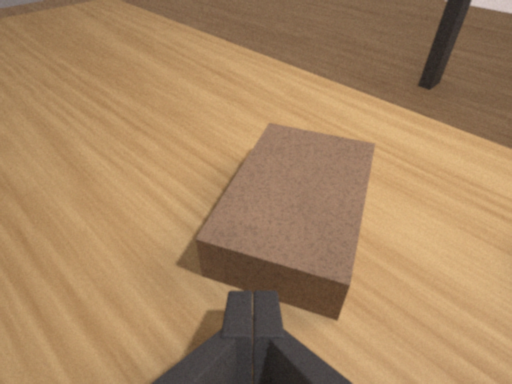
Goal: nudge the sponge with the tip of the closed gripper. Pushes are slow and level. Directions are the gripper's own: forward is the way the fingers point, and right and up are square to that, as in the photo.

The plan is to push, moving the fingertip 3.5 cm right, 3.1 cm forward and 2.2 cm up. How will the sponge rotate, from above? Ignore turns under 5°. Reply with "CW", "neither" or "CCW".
CCW

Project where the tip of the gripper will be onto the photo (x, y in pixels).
[325, 243]

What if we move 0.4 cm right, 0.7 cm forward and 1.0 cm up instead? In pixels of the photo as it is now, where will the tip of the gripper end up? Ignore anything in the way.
[263, 287]

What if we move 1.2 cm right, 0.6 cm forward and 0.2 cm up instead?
[281, 306]
